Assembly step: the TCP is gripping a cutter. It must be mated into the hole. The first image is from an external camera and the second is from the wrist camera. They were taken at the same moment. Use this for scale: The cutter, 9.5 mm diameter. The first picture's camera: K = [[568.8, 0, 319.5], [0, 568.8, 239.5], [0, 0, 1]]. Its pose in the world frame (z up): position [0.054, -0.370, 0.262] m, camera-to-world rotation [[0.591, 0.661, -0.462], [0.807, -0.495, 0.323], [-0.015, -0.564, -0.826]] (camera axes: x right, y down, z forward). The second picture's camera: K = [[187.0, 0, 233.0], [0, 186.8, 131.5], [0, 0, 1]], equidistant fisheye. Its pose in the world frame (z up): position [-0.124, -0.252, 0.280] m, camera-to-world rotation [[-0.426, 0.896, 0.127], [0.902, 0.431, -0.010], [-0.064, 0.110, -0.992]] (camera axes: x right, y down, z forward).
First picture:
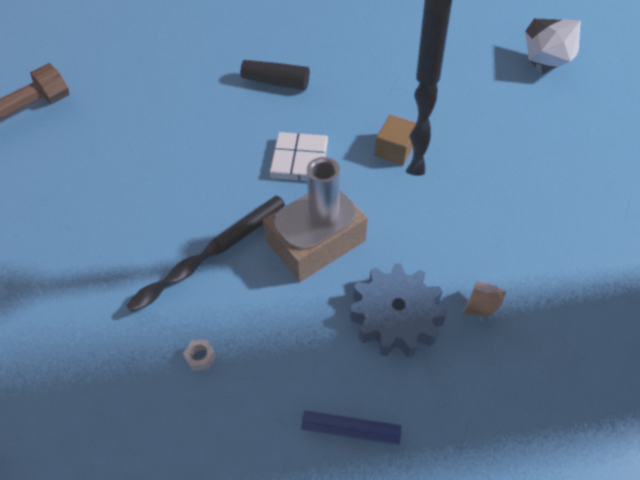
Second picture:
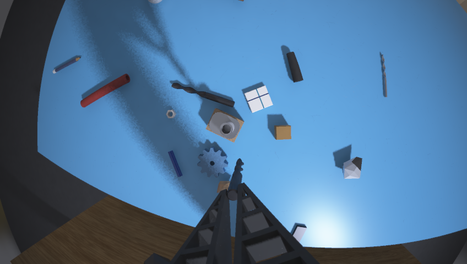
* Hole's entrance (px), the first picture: (323, 169)
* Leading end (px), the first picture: (415, 172)
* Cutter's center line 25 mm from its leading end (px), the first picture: (420, 135)
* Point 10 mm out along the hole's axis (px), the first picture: (323, 154)
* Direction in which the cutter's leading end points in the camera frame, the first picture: [0.05, 0.56, 0.83]
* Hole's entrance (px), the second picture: (226, 129)
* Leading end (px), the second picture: (240, 161)
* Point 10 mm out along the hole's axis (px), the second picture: (225, 130)
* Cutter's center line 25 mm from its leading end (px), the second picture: (239, 167)
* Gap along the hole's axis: 1 mm
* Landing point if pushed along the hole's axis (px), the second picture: (240, 161)
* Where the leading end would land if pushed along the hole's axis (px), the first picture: (414, 174)
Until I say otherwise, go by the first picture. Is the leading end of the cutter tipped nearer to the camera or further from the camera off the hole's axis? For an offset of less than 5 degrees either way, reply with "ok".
ok
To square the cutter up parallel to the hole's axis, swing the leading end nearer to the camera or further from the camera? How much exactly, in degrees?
1 degree nearer
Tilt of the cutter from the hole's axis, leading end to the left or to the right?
Right
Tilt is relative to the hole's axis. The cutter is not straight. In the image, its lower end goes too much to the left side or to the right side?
right
